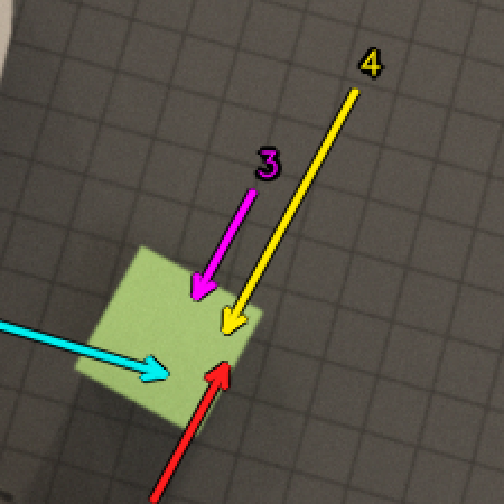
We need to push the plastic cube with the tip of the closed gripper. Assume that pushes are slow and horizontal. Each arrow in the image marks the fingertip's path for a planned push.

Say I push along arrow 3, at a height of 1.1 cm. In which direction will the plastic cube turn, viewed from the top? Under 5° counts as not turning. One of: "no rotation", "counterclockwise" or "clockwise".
no rotation
